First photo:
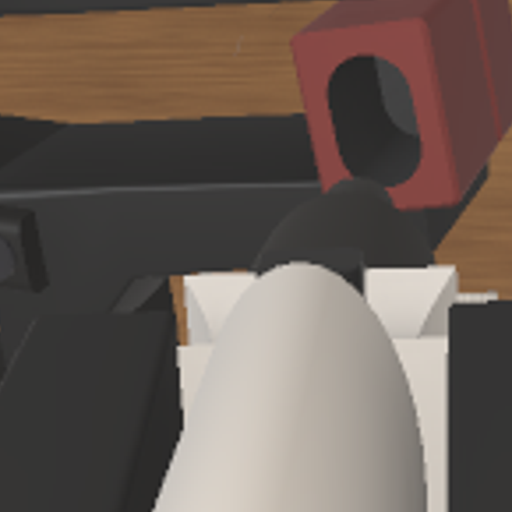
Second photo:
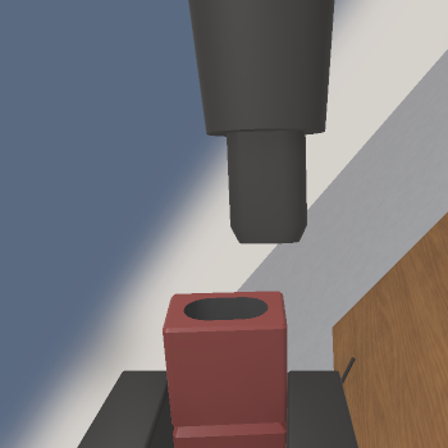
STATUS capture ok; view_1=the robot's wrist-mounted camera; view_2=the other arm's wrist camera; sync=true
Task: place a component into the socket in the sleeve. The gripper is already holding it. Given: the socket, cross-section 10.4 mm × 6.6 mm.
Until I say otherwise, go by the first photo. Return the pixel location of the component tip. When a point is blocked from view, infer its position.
[360, 230]
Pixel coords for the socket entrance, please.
[374, 122]
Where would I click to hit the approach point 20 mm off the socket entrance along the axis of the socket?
[286, 216]
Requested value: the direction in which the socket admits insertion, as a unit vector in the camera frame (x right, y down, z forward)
[0.22, -0.33, 0.92]
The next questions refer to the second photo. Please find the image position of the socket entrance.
[226, 308]
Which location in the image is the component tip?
[269, 242]
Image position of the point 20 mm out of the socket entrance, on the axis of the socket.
[217, 143]
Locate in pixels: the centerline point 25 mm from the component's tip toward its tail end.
[262, 16]
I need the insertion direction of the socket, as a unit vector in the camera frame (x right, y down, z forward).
[0.00, 0.91, 0.42]
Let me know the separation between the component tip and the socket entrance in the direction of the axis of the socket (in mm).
8 mm
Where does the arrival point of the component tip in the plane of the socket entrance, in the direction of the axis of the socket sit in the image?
[270, 305]
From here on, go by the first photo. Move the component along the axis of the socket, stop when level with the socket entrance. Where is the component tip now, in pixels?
[392, 191]
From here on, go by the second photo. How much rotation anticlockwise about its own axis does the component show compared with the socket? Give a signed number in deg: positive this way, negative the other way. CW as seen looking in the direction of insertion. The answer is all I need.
-9
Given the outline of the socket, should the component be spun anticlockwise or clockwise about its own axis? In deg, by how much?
Anticlockwise, 9 degrees
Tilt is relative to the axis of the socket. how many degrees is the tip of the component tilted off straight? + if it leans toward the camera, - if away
+14°
